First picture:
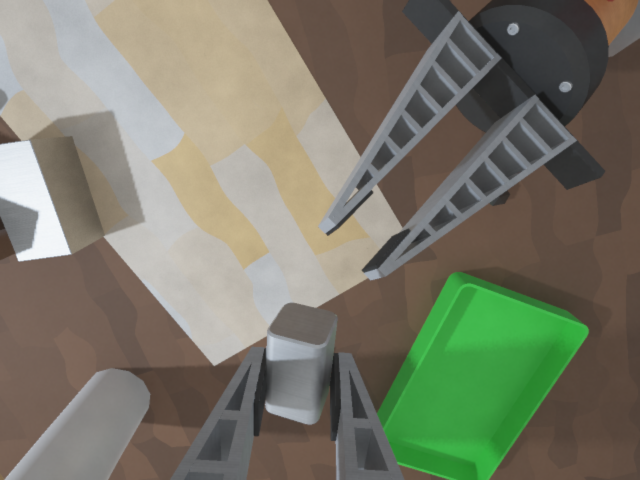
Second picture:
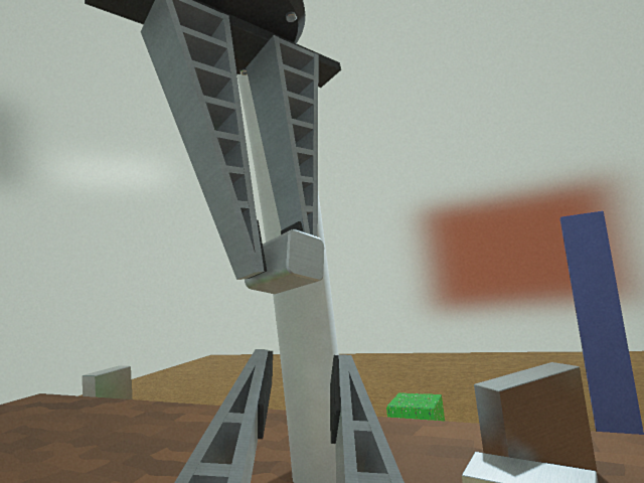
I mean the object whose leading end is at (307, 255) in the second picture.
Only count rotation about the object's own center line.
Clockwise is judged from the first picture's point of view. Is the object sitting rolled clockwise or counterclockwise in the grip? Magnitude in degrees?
clockwise, 16°
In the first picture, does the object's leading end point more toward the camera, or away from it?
toward
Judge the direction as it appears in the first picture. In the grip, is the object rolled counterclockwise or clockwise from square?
clockwise
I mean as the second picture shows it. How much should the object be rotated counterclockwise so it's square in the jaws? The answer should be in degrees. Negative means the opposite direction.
16
